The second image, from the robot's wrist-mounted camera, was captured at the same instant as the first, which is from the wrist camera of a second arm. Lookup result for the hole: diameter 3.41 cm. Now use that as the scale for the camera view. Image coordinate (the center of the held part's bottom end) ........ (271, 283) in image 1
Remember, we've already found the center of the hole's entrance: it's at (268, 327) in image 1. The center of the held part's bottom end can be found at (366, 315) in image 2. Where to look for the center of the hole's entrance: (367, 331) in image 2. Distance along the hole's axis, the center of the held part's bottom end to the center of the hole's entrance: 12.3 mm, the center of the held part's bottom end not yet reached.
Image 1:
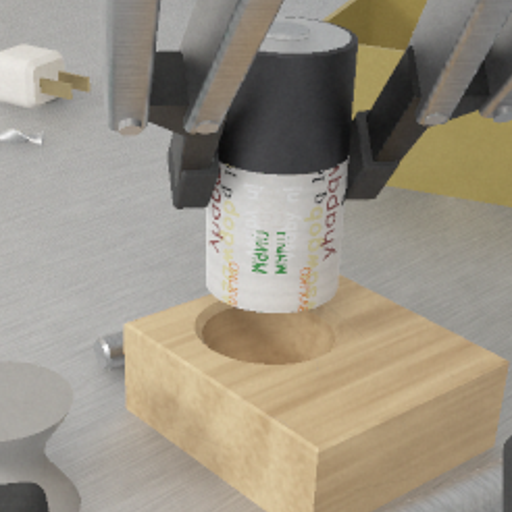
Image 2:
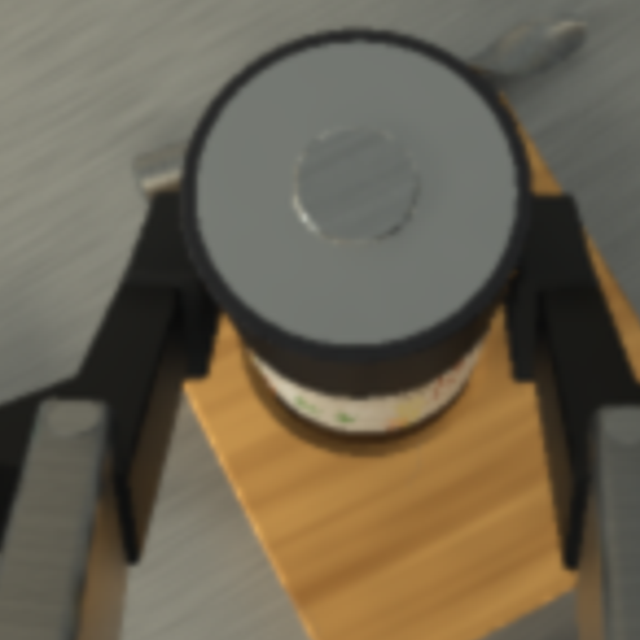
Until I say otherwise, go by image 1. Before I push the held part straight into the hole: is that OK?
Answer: Yes. It's lined up and straight, so push it straight in.
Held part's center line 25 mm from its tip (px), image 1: (276, 188)
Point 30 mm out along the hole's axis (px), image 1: (274, 217)
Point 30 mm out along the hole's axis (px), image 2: (363, 288)
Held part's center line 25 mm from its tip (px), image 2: (363, 275)
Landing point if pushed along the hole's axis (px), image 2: (368, 331)
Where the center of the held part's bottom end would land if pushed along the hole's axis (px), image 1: (269, 327)
